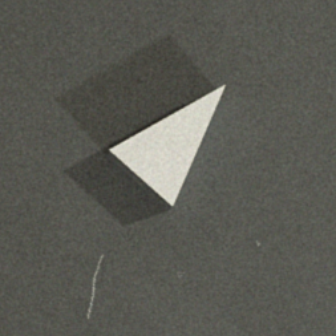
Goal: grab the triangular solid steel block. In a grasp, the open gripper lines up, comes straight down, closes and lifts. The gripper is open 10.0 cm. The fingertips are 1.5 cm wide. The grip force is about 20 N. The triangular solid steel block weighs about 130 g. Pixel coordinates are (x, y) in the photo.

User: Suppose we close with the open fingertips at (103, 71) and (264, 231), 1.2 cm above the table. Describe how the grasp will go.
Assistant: It's held firmly, and lifts cleanly.
